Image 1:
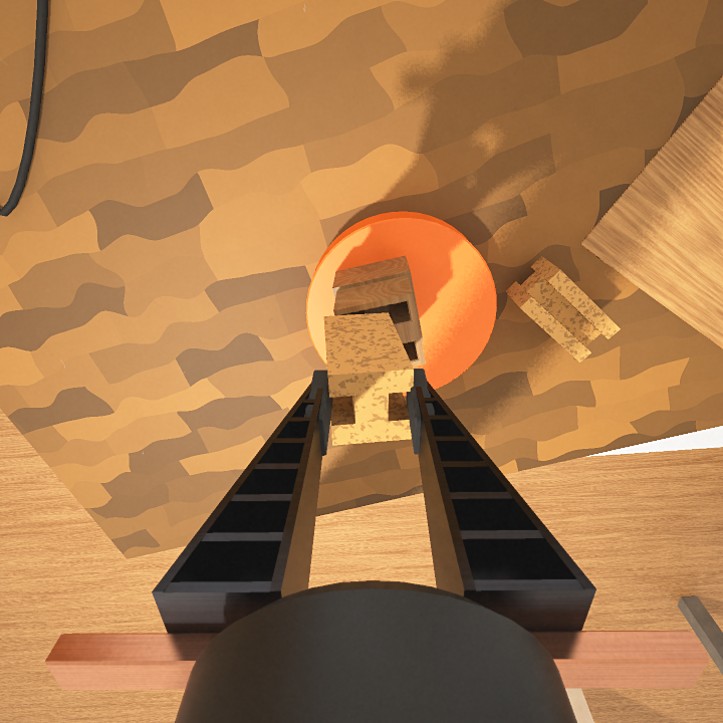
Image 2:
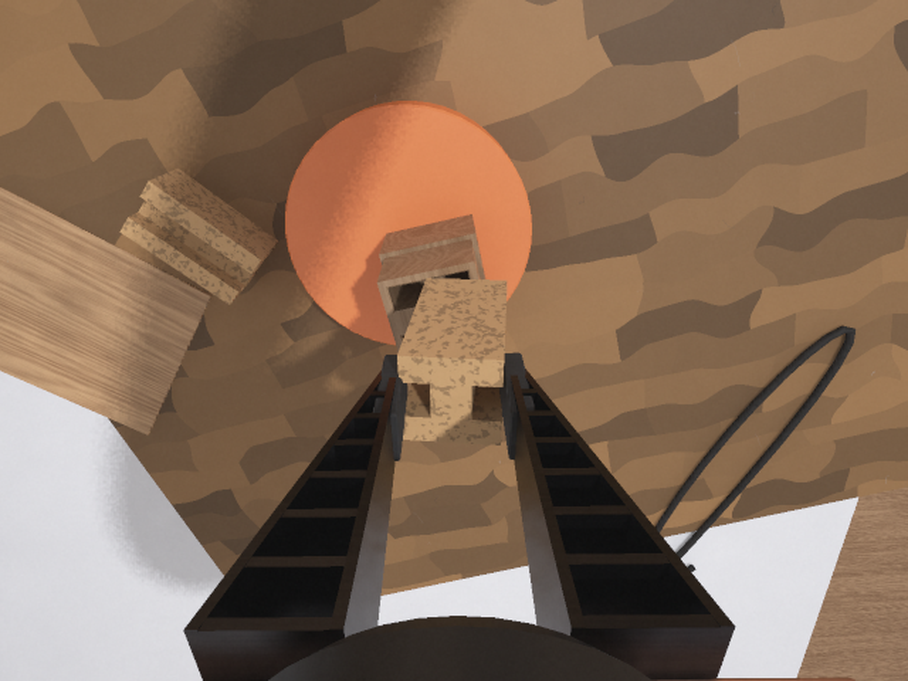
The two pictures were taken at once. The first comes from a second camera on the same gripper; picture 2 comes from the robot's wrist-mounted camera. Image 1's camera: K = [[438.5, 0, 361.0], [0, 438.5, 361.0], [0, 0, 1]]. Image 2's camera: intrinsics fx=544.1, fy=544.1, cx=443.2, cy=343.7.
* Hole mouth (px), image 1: [380, 338]
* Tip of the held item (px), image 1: [357, 344]
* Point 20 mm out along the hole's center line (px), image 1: [382, 356]
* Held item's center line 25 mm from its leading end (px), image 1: [362, 367]
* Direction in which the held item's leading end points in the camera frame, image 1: [-0.10, -0.45, 0.89]
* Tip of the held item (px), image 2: [466, 315]
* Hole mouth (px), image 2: [436, 316]
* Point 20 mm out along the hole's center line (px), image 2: [435, 339]
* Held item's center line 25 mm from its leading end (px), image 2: [460, 346]
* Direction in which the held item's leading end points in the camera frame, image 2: [0.12, -0.49, 0.87]
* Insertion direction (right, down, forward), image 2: [0.01, -0.47, 0.88]
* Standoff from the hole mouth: 3.1 mm
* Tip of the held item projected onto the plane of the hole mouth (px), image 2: [466, 312]
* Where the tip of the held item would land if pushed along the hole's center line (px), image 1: [357, 341]
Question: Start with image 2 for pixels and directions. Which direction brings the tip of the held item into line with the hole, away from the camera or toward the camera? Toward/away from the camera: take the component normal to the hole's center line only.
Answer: Away
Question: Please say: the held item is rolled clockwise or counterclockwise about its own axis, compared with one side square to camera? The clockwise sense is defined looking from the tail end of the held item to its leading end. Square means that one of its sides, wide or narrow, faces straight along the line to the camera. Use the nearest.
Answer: Counterclockwise
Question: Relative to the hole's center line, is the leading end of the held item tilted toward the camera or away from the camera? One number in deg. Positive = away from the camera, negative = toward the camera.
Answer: -1
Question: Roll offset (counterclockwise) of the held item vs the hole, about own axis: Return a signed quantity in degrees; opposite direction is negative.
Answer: -12
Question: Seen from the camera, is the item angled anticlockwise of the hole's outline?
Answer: No
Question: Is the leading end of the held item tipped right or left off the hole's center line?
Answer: Right
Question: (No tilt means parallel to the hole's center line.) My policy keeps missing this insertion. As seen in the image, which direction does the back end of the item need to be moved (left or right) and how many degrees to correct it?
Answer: Right, 6 degrees
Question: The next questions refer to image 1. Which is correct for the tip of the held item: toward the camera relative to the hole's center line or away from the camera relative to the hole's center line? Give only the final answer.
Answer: Away
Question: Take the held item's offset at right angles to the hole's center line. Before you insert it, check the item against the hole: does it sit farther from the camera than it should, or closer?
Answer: Farther
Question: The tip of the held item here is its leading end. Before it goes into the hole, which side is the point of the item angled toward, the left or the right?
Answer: It's angled toward the left.
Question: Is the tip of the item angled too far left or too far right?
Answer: Too far left
